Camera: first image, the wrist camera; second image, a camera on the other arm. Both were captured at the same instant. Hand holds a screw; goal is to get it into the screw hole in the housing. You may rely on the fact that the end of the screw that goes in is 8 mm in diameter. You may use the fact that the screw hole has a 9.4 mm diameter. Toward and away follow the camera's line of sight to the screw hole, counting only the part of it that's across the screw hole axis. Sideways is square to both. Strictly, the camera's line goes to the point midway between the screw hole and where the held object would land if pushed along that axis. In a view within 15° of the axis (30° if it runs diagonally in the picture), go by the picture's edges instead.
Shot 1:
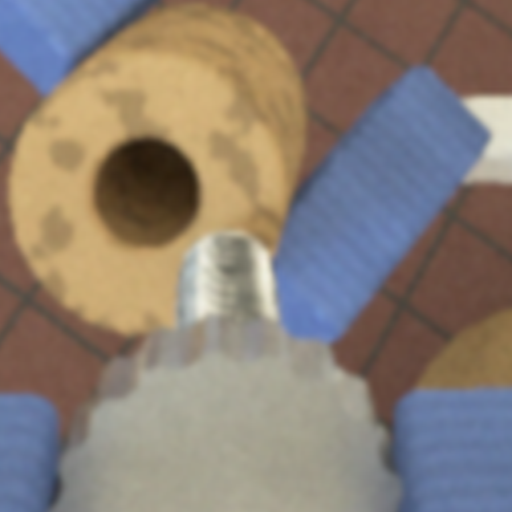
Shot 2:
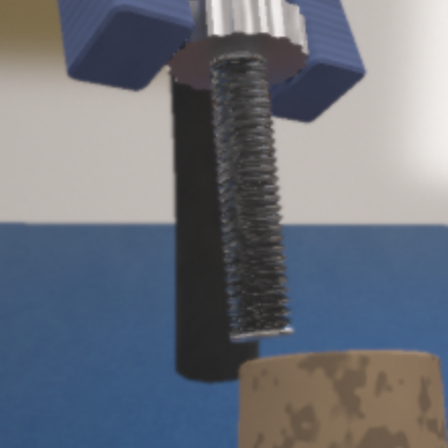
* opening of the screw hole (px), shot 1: (146, 194)
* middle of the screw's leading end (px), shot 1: (227, 277)
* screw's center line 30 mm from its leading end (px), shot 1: (226, 438)
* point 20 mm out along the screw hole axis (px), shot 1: (96, 270)
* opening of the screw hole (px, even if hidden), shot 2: (340, 361)
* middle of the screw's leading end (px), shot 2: (262, 338)
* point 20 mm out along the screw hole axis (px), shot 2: (334, 201)
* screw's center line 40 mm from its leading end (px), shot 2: (236, 37)
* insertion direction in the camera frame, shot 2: [0.04, 0.92, -0.38]
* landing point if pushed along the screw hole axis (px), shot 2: (262, 364)
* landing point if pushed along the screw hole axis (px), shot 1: (231, 265)
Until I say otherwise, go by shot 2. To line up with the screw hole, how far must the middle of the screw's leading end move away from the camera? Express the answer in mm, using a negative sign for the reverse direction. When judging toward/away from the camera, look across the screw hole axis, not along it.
0
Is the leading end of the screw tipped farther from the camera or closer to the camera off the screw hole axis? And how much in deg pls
farther, 4°
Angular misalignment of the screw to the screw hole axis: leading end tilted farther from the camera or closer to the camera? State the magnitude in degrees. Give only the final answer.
farther, 4°
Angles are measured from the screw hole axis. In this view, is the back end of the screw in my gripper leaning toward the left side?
Yes
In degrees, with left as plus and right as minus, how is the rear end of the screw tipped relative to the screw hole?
+5°
